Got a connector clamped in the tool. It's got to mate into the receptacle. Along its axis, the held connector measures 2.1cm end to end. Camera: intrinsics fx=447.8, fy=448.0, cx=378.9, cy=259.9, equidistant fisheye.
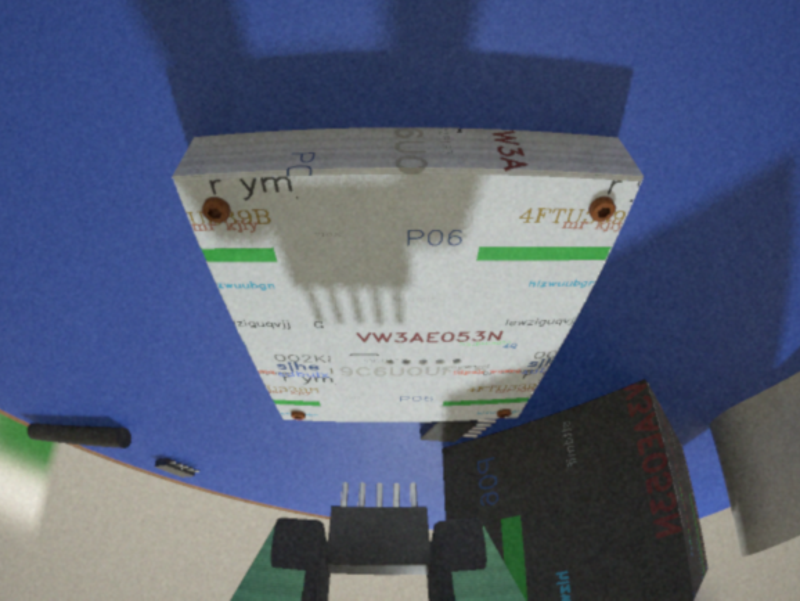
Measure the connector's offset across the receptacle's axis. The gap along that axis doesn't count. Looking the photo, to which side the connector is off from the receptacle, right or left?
Left
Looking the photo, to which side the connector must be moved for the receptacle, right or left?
Right
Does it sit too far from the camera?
Yes.
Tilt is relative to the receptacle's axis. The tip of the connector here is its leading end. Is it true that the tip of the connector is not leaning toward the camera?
Yes
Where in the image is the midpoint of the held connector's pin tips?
(379,484)
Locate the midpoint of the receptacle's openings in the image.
(423,362)
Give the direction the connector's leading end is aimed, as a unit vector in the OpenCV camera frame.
[0.01, -0.40, 0.91]
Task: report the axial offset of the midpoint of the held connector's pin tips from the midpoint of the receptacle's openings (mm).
22.8 mm
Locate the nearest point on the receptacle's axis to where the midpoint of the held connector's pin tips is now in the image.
(428,468)
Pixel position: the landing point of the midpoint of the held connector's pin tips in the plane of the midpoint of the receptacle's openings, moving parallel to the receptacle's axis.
(380,388)
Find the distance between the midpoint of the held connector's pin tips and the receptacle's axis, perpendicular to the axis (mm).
15.5 mm
